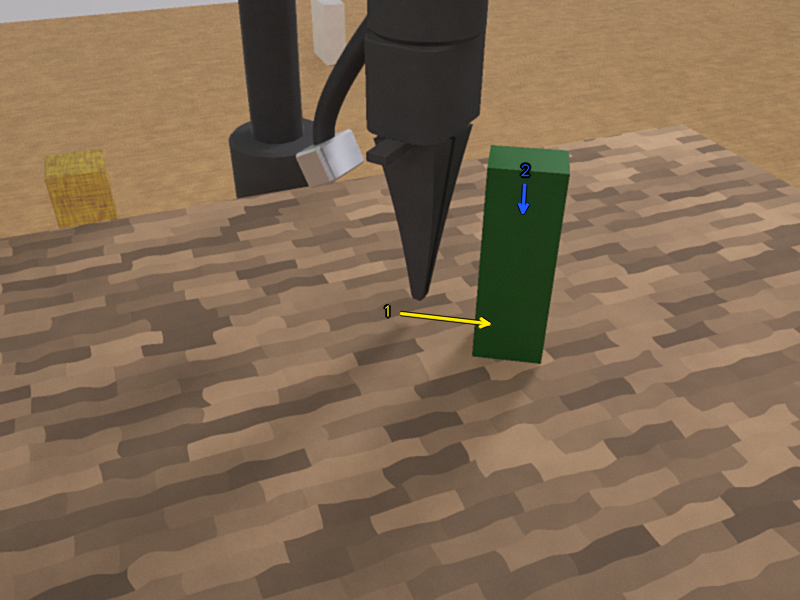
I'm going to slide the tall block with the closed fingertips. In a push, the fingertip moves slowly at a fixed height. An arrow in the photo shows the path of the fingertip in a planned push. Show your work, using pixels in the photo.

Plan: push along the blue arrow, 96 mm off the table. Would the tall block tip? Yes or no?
Center of mass: (517, 260)
Path: (524, 184) to (522, 212)
The push is 96 mm up, and the edge of the base is 14 mm past the center of mass.
Tipping takes table friction over about 0.1, and most tables have more.
Answer: Yes
